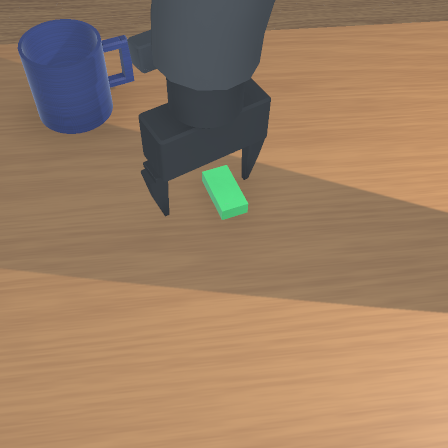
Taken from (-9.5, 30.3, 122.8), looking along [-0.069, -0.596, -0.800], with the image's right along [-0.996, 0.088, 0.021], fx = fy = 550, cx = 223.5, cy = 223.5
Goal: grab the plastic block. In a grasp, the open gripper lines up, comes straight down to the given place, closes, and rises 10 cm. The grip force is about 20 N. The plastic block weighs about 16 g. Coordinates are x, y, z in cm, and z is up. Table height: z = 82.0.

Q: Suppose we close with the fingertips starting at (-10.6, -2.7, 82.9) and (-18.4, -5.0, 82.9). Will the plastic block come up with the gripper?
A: Yes.

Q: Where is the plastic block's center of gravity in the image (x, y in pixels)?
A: (224, 191)
